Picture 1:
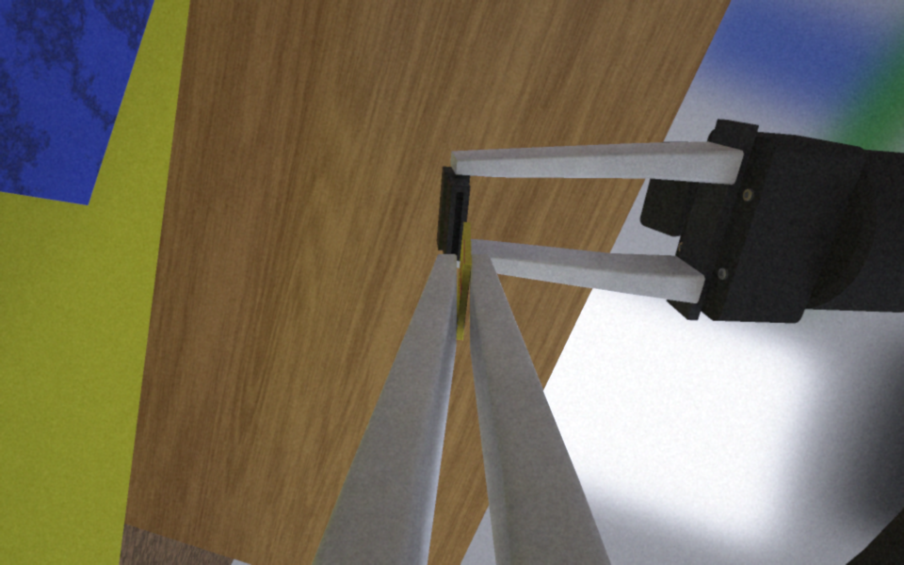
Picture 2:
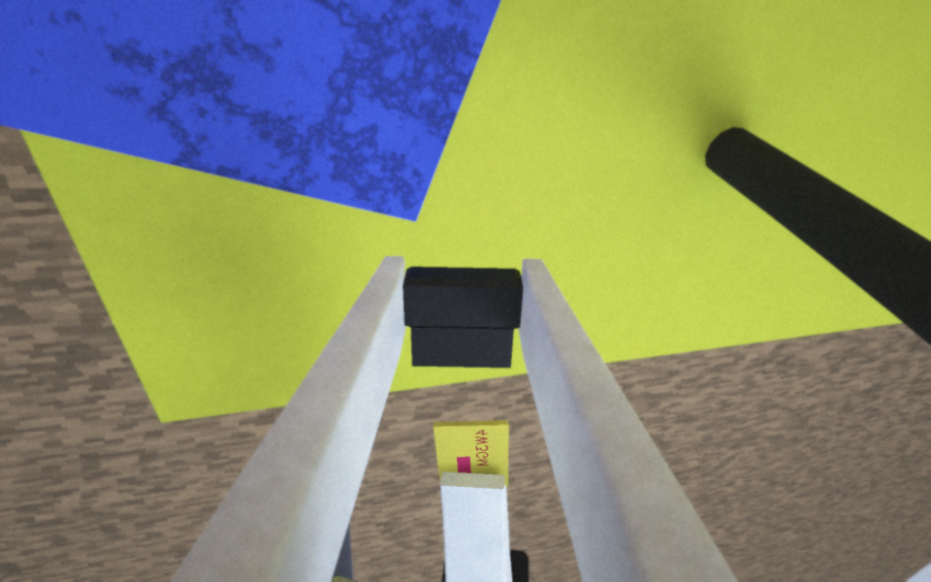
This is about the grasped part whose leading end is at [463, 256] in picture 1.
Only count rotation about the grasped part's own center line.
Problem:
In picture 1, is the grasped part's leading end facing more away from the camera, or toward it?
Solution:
away
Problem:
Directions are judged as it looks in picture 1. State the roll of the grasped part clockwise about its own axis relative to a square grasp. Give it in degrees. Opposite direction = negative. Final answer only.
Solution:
+5
